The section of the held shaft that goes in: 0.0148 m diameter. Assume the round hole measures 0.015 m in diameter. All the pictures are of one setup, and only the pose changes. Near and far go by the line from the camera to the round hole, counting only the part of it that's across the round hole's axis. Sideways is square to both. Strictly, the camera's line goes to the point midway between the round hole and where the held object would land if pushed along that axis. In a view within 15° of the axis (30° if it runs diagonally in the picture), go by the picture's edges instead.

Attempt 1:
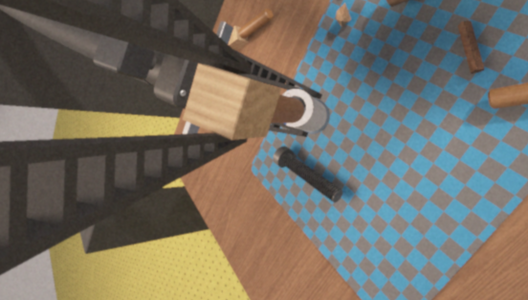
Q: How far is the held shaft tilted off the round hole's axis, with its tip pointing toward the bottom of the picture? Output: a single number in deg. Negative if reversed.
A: -5
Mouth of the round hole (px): (294, 107)
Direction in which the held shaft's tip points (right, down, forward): [0.39, -0.01, 0.92]
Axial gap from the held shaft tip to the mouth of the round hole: 8.1 mm

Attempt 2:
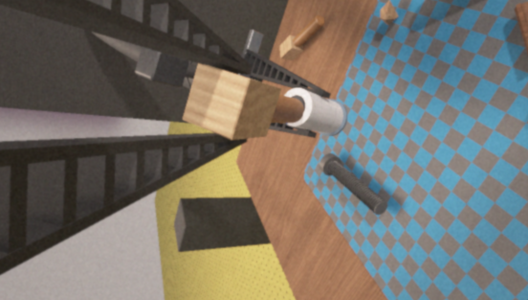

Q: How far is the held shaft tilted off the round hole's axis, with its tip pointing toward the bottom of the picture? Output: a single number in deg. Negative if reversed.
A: -2

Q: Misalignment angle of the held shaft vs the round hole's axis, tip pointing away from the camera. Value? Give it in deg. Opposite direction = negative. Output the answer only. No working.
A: 18
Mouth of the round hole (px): (295, 107)
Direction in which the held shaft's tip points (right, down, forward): [0.39, -0.01, 0.92]
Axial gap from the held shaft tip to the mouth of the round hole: 5.9 mm

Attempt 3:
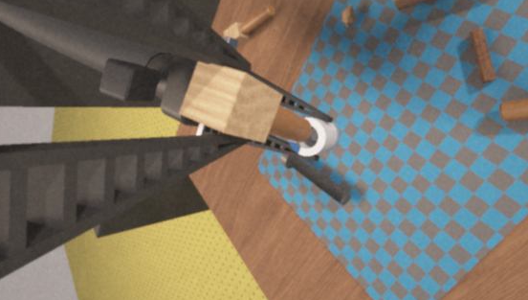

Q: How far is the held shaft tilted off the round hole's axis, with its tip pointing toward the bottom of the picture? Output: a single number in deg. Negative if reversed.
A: 9

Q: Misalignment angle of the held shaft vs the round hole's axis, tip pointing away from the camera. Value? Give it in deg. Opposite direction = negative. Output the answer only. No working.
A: -4
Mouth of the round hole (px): (306, 136)
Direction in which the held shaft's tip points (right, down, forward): [0.46, 0.14, 0.88]
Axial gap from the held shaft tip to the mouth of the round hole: 11.4 mm

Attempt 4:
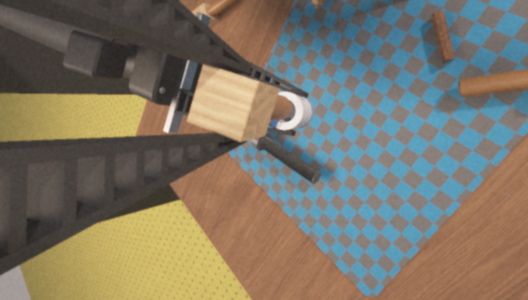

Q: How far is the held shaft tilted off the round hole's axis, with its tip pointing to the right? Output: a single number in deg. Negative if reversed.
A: 0

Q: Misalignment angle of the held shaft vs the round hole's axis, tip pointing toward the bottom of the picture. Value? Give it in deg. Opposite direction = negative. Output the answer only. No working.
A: 0
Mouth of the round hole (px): (284, 110)
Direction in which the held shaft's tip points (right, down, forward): [0.28, -0.04, 0.96]

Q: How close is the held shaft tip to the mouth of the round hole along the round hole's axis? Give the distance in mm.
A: Can't tell exactly from nearly end-on: roughly 0 to 17 mm. A side view would help.

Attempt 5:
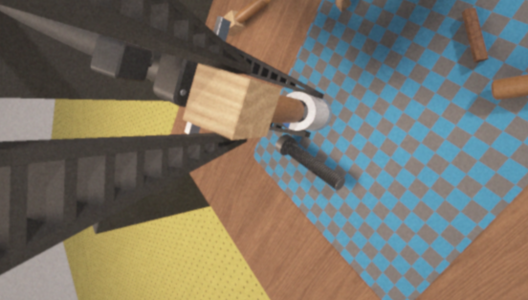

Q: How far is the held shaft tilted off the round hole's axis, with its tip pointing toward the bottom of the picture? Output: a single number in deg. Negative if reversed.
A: 0

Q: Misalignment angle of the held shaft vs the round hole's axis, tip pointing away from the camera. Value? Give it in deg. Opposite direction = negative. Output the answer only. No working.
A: 0
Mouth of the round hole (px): (296, 111)
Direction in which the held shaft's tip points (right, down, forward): [0.39, -0.01, 0.92]
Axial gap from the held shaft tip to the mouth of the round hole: 7.9 mm

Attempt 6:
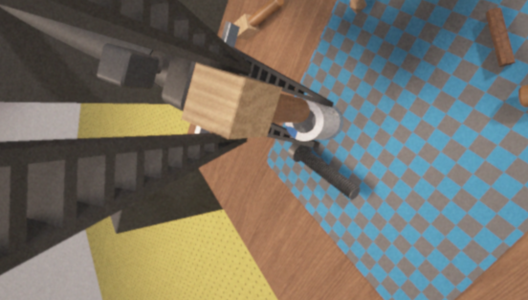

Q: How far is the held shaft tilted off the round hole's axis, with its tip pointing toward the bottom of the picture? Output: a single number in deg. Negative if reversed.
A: 0

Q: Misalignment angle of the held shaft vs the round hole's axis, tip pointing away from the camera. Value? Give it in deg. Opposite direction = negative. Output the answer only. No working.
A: 0
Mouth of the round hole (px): (303, 120)
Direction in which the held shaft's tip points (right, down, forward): [0.44, -0.01, 0.90]
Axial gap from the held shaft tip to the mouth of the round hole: 0.8 mm

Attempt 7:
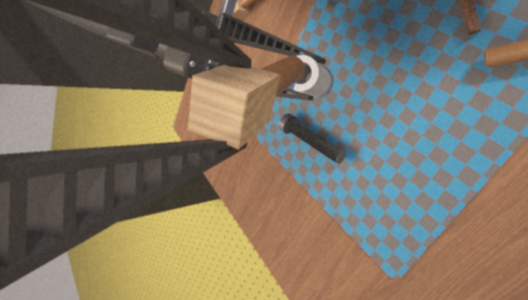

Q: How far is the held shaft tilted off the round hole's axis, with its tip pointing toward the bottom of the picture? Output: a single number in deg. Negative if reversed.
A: -17
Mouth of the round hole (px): (300, 73)
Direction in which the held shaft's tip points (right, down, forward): [0.39, -0.33, 0.86]
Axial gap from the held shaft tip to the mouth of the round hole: 26.7 mm

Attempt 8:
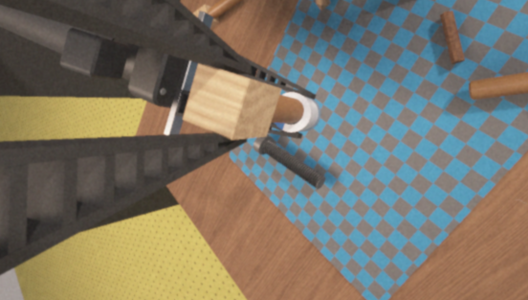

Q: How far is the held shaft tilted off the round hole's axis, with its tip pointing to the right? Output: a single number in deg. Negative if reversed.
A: 7

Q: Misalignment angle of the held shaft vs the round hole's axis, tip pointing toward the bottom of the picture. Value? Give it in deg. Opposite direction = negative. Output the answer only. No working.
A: 1
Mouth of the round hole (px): (291, 112)
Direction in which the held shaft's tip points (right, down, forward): [0.39, -0.01, 0.92]

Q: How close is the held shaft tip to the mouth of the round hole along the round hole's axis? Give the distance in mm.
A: Can't tell exactly from nearly end-on: roughly 0 to 10 mm. A side view would help.
